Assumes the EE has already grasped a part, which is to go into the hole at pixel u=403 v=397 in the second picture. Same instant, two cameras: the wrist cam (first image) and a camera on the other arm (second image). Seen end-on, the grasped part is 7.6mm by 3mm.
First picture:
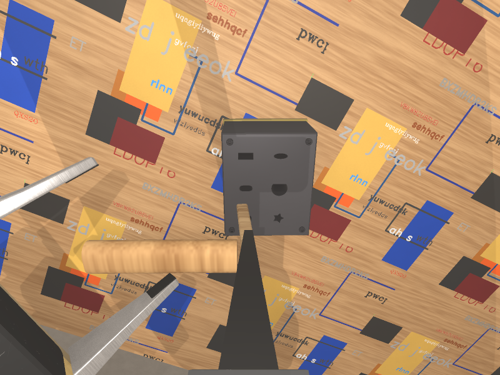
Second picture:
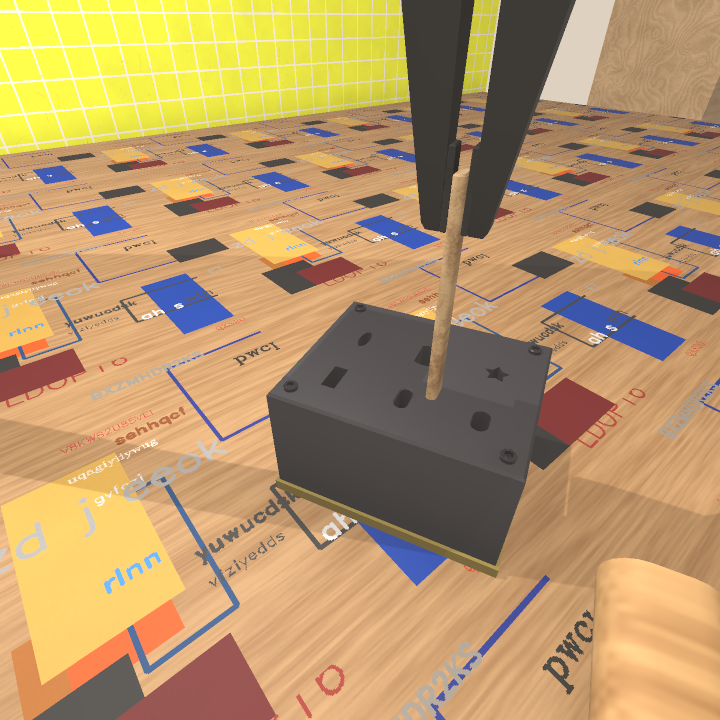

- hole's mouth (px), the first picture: [245, 188]
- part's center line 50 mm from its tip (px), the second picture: [458, 210]
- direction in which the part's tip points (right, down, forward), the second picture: [-0.02, 0.83, 0.55]
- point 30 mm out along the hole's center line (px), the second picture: [410, 311]
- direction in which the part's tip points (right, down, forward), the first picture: [-0.08, -0.37, 0.92]
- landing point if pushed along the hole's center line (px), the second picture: [430, 412]

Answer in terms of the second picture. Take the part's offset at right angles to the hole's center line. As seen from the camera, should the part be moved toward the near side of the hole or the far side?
far

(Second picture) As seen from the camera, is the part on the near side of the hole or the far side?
near
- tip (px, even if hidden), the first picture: [242, 205]

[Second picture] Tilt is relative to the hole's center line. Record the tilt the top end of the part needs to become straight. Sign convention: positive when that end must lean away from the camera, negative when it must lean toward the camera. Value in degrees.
-4°

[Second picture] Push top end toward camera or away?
toward
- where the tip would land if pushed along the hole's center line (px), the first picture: [242, 200]
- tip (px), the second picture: [433, 393]
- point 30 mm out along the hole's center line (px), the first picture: [246, 208]

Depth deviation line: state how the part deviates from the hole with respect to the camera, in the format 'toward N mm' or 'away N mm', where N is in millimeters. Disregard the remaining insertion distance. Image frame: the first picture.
away 9 mm

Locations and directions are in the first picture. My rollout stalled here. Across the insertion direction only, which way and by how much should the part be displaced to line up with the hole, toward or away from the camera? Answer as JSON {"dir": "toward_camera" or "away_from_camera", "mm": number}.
{"dir": "toward_camera", "mm": 9}
